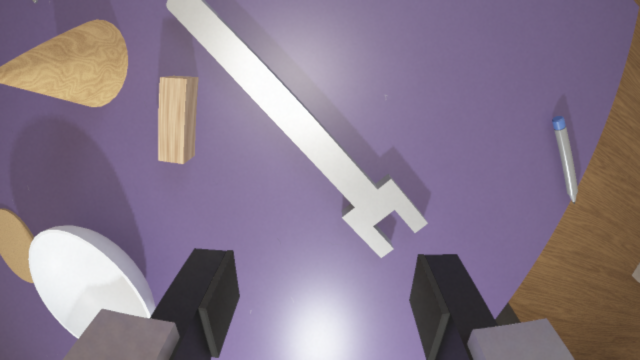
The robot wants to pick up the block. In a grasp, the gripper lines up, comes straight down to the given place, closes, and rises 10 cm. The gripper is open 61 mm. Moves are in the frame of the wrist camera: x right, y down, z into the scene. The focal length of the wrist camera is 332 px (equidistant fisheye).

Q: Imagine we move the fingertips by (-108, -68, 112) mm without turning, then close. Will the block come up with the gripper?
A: Yes.
